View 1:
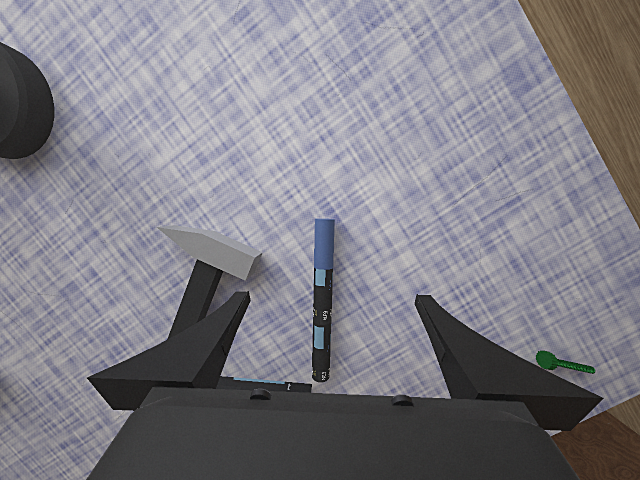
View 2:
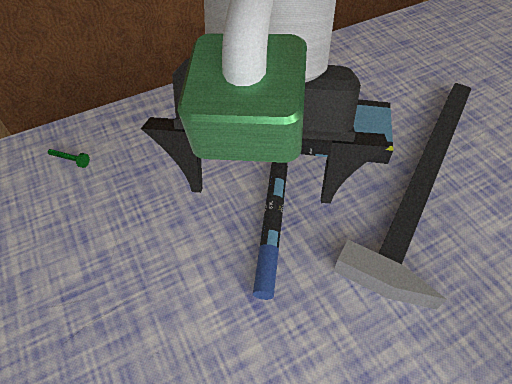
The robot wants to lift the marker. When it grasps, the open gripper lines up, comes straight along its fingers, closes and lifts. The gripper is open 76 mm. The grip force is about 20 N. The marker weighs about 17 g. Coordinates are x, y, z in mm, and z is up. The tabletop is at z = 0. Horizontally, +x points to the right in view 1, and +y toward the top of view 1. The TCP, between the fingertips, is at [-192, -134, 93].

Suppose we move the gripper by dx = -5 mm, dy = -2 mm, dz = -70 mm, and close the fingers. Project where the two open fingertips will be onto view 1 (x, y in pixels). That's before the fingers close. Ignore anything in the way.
[275, 263] and [375, 264]

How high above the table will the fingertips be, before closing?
23 mm

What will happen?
The fingers miss it, and close on air.

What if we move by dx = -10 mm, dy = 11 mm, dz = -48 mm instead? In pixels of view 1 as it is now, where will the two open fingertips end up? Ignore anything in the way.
[260, 252] and [374, 254]

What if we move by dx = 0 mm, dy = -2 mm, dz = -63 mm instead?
[280, 266] and [383, 267]

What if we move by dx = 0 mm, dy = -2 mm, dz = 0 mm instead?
[250, 300] and [415, 303]

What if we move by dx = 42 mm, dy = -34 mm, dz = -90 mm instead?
[335, 294] and [425, 296]
